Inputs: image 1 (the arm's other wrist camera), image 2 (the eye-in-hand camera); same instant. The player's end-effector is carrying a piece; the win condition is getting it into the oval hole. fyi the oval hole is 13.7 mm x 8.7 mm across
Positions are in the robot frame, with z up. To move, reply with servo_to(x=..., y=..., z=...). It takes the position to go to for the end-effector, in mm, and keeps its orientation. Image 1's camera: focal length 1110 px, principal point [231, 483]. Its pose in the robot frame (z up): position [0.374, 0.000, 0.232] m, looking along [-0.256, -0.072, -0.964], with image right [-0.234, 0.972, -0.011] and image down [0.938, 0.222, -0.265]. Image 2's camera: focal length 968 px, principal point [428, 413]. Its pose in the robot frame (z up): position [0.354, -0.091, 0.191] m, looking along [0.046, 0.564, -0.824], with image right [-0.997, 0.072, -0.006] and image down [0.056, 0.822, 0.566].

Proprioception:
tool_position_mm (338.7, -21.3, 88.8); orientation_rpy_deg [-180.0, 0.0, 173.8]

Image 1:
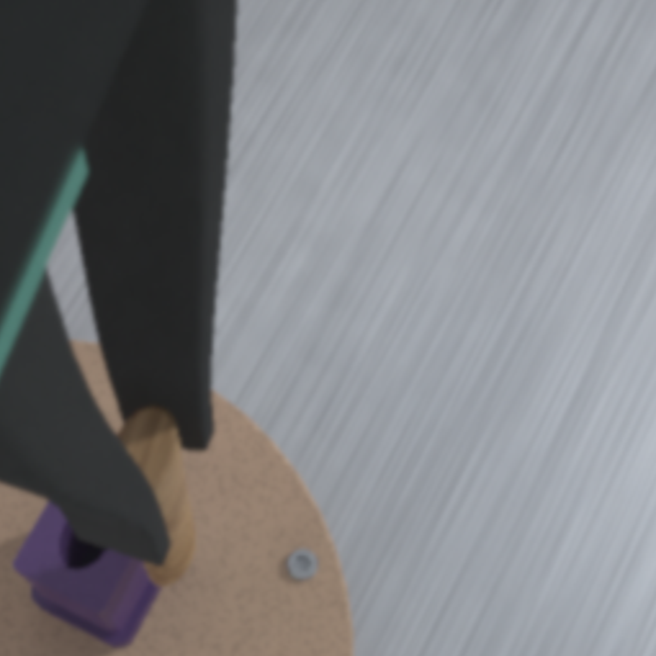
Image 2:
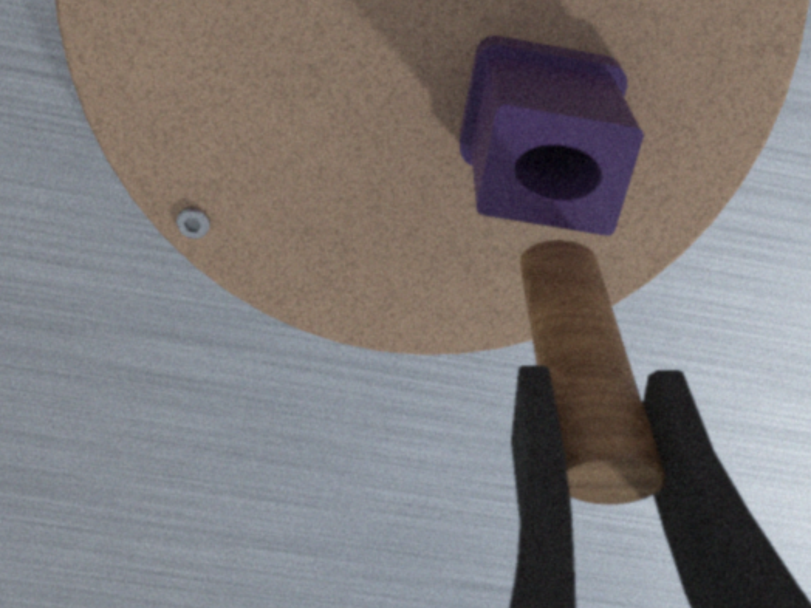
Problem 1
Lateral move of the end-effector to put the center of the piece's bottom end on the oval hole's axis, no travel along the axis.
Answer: servo_to(x=338.7, y=-36.0, z=88.8)

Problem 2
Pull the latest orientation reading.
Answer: [-180.0, 0.0, 173.8]

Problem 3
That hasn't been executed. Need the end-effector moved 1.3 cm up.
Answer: servo_to(x=338.7, y=-21.3, z=101.8)
